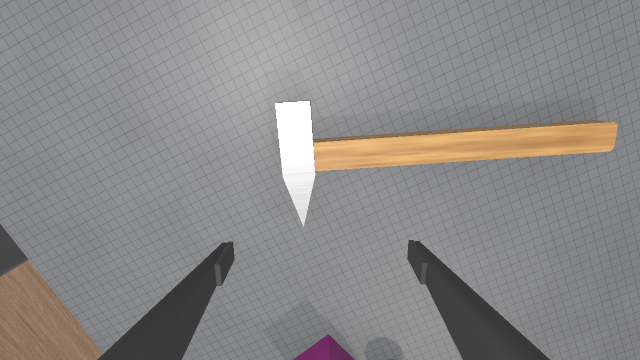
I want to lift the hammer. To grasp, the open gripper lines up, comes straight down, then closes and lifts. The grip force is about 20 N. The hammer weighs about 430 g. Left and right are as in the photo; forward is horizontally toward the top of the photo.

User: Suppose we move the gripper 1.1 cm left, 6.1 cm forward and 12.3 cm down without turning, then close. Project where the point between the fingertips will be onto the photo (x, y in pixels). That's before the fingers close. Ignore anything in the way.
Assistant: [305, 102]

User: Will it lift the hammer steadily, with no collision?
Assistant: Yes.

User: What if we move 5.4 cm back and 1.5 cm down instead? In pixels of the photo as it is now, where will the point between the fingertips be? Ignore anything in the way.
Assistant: [320, 325]

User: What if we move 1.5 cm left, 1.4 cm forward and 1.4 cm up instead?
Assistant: [284, 233]
